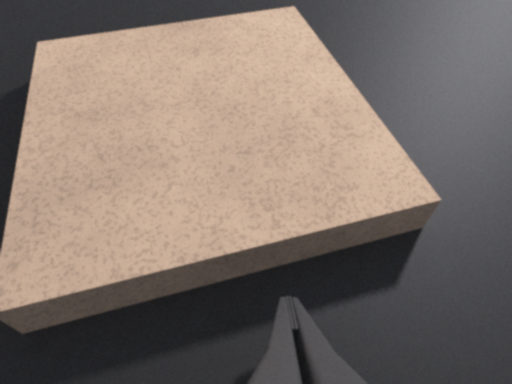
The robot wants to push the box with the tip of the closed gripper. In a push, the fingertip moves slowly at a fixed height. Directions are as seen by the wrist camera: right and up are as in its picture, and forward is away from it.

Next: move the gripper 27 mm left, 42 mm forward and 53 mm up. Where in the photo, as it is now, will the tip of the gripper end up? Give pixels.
(222, 166)

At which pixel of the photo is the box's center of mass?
(199, 120)

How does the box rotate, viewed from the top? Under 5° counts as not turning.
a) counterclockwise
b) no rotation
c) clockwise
b

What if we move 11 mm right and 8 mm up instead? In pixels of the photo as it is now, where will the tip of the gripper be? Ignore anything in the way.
(318, 289)

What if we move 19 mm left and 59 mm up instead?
(232, 140)
